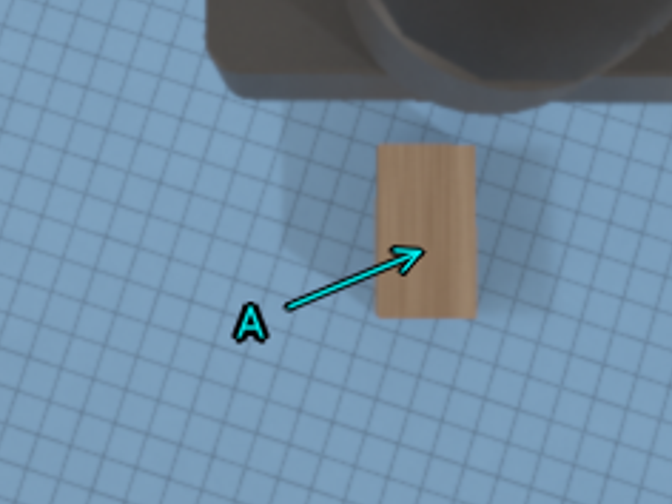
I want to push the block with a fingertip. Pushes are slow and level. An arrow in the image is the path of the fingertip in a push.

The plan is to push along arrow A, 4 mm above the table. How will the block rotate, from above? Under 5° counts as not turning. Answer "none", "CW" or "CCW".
CCW
